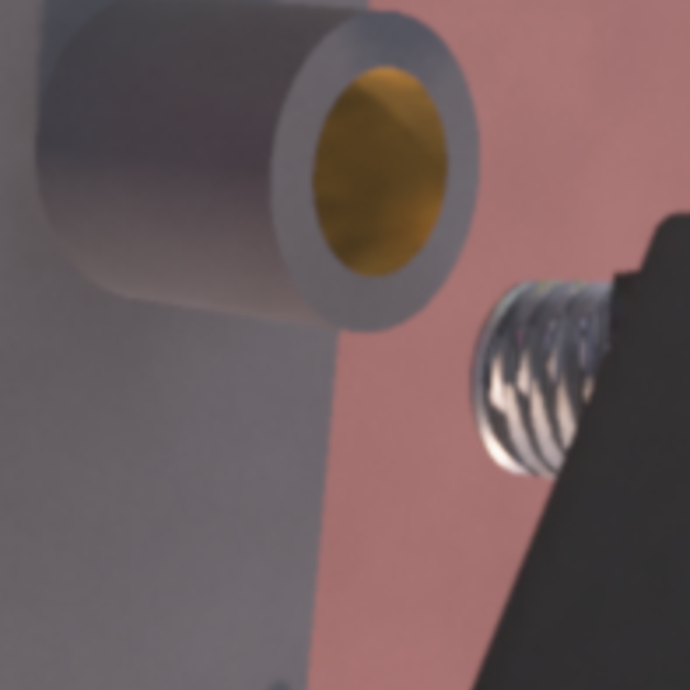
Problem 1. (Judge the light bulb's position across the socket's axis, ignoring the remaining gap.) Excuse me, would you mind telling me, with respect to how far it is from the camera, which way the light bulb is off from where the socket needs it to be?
Too far from the camera
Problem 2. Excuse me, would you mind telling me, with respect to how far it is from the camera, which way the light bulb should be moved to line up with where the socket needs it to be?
Nearer the camera
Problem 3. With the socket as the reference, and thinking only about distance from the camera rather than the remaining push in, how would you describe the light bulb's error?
Further from the camera than the target
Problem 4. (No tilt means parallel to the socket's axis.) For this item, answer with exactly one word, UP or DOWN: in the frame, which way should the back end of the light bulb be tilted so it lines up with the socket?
DOWN
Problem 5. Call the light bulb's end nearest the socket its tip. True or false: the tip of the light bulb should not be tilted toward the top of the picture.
False
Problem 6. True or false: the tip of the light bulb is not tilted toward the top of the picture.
True
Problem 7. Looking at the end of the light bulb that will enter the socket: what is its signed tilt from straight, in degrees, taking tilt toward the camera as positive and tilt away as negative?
-3°
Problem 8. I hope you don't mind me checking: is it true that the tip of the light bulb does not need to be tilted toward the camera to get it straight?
No
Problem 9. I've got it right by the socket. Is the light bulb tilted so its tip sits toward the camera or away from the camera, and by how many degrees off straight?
Tip away from the camera, 3°
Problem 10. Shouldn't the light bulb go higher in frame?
Yes
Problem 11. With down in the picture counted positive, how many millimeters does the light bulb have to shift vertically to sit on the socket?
-15 mm
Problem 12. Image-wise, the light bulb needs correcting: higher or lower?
Higher
